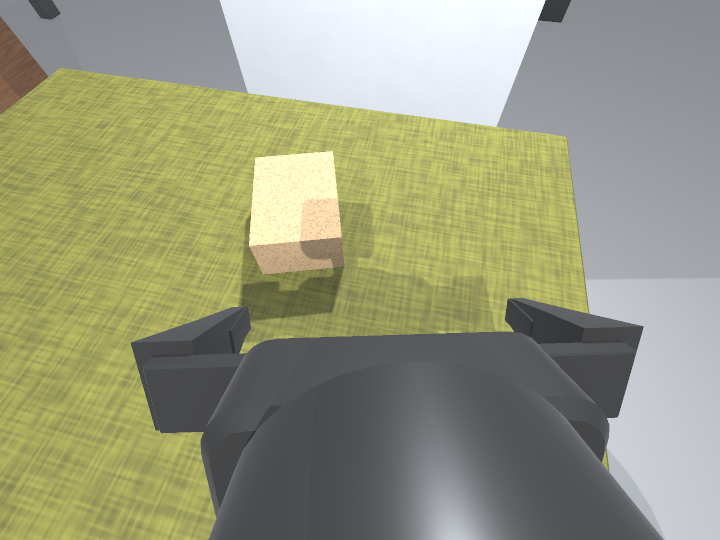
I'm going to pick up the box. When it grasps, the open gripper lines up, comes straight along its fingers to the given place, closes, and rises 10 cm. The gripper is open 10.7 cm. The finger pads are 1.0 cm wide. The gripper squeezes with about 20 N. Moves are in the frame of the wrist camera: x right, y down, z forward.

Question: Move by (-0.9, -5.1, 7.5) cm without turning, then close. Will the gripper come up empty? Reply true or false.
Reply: true
